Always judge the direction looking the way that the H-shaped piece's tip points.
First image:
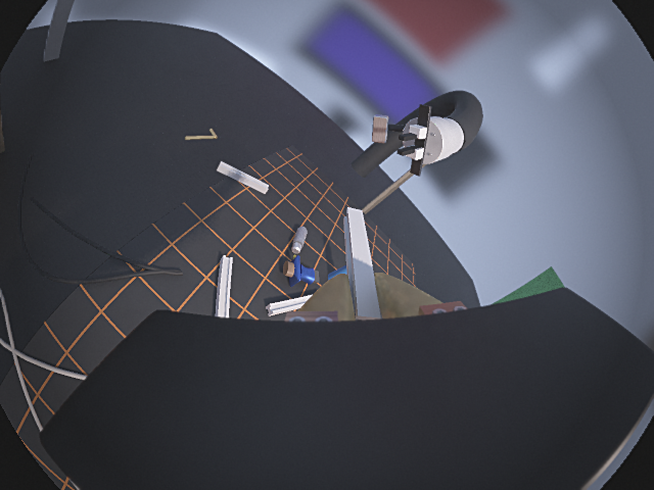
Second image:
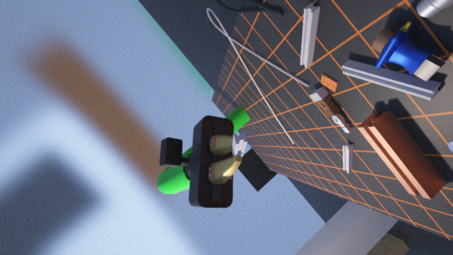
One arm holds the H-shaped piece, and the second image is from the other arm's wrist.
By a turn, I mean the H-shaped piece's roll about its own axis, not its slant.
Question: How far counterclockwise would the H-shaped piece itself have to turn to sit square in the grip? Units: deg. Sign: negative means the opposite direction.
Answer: 16
